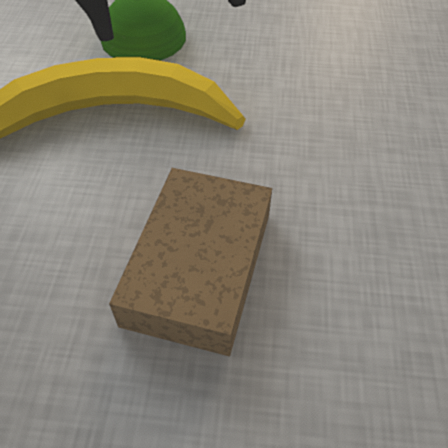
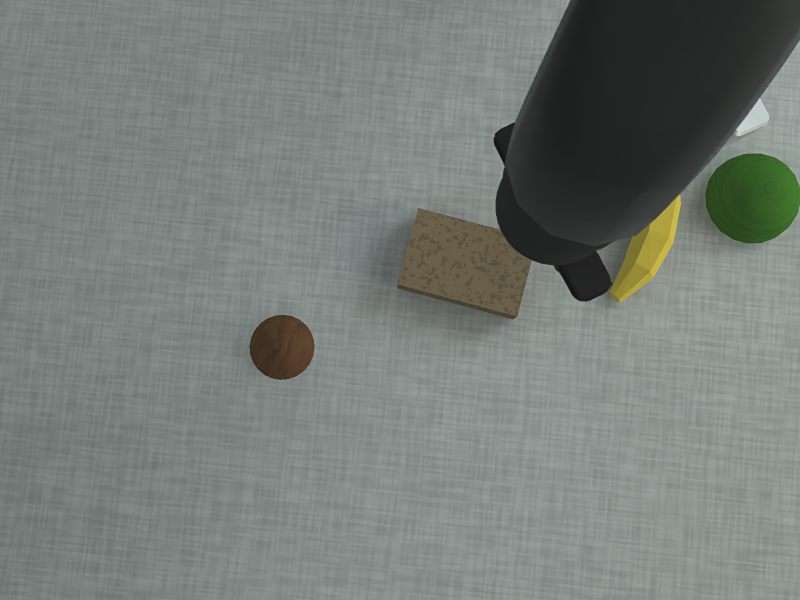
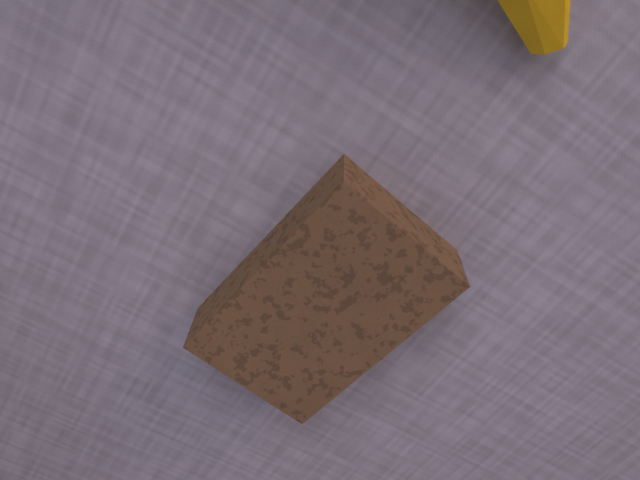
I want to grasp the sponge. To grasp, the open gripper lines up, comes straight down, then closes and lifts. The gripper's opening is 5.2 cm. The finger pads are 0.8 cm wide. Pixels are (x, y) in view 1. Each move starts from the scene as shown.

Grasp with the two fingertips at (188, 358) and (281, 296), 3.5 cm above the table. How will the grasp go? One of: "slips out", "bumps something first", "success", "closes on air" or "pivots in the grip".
closes on air

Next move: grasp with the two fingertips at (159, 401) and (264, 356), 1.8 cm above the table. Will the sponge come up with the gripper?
No.
